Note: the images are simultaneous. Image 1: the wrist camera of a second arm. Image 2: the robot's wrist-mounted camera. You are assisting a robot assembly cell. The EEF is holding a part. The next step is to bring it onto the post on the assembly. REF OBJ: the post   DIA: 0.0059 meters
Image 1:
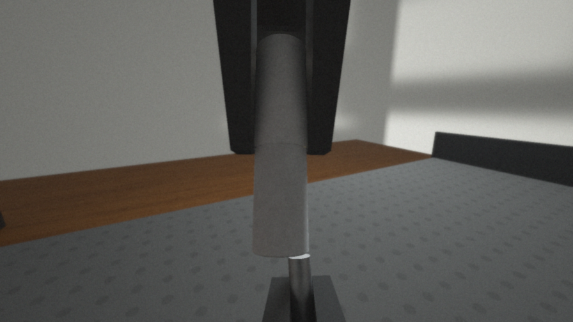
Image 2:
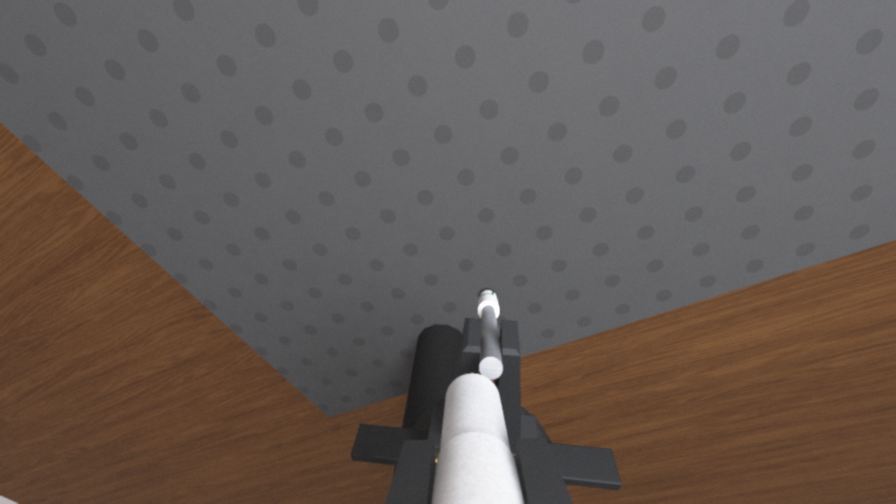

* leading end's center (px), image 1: (280, 251)
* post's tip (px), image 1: (298, 256)
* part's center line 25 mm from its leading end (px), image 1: (280, 149)
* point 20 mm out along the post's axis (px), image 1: (293, 181)
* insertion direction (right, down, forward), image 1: [0.06, 0.98, -0.21]
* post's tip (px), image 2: (490, 368)
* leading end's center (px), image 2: (472, 399)
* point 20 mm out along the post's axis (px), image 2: (492, 410)
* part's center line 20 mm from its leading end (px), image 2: (475, 453)
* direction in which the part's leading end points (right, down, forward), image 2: [0.05, -0.06, 1.00]
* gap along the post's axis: 3 mm
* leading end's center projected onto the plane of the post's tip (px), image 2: (472, 393)
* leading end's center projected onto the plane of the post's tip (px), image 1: (281, 264)
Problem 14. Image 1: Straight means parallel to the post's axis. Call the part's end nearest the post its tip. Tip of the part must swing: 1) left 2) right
2
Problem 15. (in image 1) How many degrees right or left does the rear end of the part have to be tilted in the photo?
3° left.
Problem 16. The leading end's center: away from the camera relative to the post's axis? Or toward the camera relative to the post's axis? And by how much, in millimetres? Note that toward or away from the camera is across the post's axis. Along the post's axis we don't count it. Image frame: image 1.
7 mm toward
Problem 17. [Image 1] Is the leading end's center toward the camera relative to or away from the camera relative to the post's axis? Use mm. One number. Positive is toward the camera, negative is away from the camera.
+7
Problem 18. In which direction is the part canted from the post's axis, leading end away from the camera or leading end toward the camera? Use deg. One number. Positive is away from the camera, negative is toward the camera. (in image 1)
0
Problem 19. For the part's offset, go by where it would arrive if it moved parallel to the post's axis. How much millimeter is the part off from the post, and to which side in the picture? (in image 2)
4 mm to the left
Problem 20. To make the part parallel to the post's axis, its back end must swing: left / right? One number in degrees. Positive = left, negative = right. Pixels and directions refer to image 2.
+3
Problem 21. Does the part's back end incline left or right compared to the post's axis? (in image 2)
right
